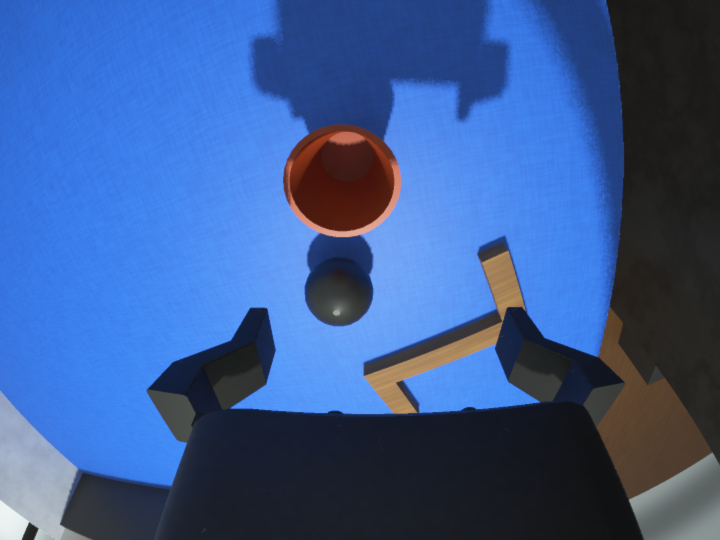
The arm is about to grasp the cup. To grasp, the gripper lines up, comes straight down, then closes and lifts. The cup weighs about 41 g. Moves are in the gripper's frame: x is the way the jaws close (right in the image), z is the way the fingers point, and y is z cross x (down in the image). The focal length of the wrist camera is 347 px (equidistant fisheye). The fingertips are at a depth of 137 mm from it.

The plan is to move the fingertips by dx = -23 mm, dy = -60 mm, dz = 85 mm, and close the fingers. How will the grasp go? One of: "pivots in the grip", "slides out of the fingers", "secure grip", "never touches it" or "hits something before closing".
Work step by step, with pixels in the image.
Open fingertips: (256, 145) and (426, 143)
Their height above the table: 58 mm
Way in: clear.
The fingers overlap it by 15 mm from their tips.
Width at the pads: 58 mm
Once gripped, the pads press on it about 20° from head-on.
Weight: about 41 g
Center of mass: (345, 166), 22 mm horizontally from the middle of where it's gripped
The pads can hold that.
Answer: secure grip
